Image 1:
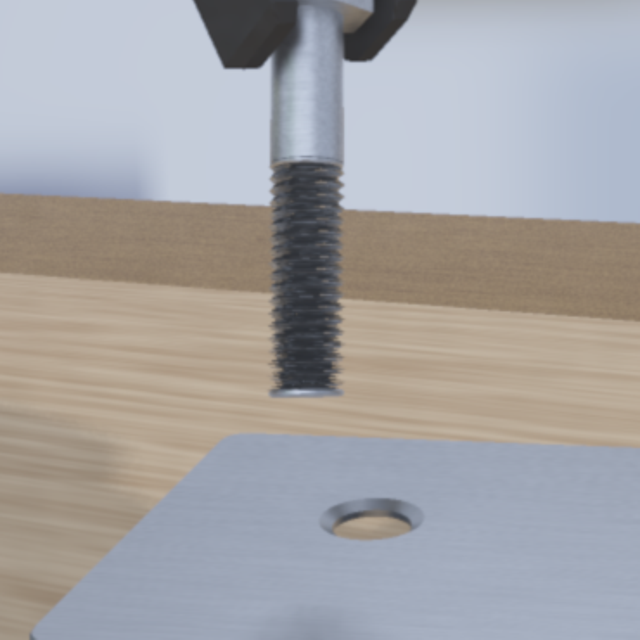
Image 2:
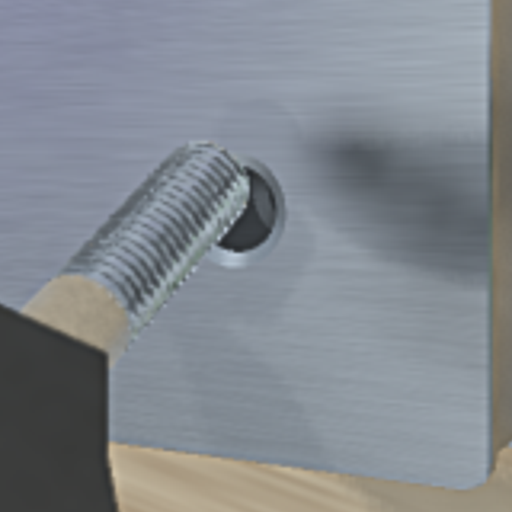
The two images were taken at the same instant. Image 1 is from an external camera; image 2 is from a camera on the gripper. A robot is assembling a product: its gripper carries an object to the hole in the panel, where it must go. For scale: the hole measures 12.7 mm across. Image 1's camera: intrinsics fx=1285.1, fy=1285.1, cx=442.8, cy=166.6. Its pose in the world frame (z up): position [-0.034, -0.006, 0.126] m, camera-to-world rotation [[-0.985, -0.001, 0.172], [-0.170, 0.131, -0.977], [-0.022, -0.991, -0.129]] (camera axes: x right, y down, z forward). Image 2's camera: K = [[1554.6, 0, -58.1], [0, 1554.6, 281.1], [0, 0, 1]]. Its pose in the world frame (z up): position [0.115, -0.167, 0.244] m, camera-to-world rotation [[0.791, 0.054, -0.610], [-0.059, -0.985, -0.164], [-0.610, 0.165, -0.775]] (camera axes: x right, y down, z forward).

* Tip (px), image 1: [306, 396]
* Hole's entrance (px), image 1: [371, 518]
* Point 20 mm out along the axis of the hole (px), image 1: [368, 395]
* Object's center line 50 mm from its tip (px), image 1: [307, 79]
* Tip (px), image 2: [207, 180]
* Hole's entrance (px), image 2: [232, 209]
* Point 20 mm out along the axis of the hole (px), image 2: [162, 229]
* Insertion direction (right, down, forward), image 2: [0.61, -0.17, 0.78]
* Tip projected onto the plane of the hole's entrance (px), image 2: [282, 162]
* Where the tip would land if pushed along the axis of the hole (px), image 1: [311, 533]
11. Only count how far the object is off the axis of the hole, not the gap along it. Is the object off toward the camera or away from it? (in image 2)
toward
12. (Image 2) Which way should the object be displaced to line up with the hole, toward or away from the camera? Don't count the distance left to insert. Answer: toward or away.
away
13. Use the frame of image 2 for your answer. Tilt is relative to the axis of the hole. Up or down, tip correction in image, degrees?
Down 19°
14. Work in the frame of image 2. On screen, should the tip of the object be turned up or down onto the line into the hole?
down
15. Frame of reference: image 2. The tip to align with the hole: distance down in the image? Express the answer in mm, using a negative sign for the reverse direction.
5
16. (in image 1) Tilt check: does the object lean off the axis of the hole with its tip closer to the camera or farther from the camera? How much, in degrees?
Closer, 19 degrees
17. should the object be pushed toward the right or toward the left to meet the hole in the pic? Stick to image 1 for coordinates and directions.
toward the right
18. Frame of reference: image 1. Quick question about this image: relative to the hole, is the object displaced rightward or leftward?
It's displaced leftward.
